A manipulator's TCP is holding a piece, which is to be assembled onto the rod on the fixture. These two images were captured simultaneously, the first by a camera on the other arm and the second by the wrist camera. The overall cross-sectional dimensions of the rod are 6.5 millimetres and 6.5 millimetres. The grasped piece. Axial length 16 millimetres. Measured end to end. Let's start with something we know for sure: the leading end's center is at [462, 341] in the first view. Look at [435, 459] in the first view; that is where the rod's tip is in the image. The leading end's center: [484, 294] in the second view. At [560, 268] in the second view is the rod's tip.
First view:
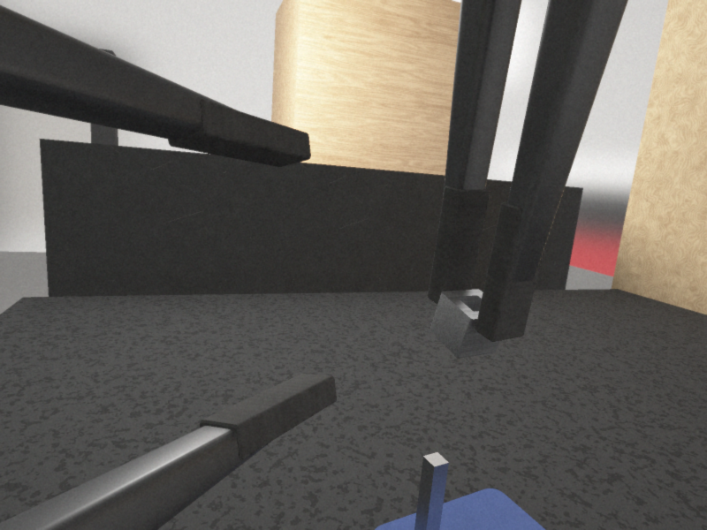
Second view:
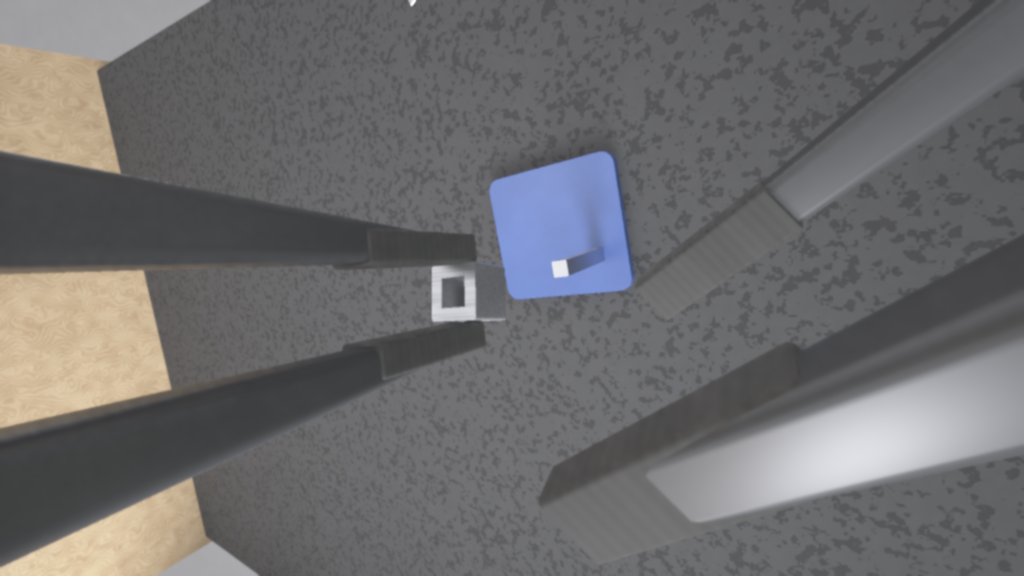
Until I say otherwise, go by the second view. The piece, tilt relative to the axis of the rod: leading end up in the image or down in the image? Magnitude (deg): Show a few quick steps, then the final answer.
Leading end at [484, 294]
10 mm back along its center line: [465, 293]
If it were straight, that would be at [465, 301]
The difference has a component of 8.3 px up in the image
At about 3.23 px/mm, that's 8.3 / 3.23 = 2.6 mm
Its back end leans asin(2.6 / 10) = 15° that way, so its leading end points down in the image
=> Down, 15°
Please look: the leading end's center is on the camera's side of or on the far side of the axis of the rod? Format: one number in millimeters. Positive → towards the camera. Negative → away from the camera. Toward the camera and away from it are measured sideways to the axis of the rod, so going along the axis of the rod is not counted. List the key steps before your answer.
The second view: leading end at [484, 294], rod at [560, 268]
The first view: leading end at [462, 341], rod at [435, 459]
Let g be the gap along the axis, d the offset away from the second view's camera, and s the offset downward in the second view
s ≈ -0.7 mm
In the second view it looks 26.1 mm out along the axis: 0.48 g + 0.88 d = 26.1
In the first view it looks 39.6 mm out along the axis: 0.83 g + 0.45 d + 0.32 s = 39.6
Solving: g = 45.3 mm, d = 5.0 mm
=> -5.0
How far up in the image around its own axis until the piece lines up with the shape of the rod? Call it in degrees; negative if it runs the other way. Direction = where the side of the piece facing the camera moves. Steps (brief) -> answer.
Across its leading end, its midline runs from [484, 269] to [485, 320]
Matched to the rod, that would run from [483, 269] to [485, 320]
So it's rolled about 1° down in the image
=> 1
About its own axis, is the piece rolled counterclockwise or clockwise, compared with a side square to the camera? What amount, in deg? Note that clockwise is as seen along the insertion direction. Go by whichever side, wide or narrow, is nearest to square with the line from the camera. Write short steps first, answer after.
Across its leading end, its midline runs from [484, 269] to [485, 320]
Square to the camera, that would run from [486, 269] to [482, 320]
So it's rolled about 8° counterclockwise
=> Counterclockwise, 8°
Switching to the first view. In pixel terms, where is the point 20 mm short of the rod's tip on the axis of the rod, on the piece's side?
[442, 409]
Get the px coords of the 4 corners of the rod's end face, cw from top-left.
[423, 456], [437, 452], [448, 462], [434, 466]
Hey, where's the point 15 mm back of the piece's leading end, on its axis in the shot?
[474, 304]
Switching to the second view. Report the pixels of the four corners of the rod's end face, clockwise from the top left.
[551, 261], [565, 259], [568, 275], [554, 277]
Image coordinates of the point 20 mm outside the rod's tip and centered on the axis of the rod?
[535, 278]
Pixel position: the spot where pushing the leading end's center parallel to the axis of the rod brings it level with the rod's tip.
[548, 271]
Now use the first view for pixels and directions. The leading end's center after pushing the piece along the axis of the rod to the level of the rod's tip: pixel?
[446, 455]
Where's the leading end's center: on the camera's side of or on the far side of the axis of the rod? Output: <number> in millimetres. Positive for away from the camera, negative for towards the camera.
3.9
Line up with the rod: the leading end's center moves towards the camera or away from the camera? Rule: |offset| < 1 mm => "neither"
Towards
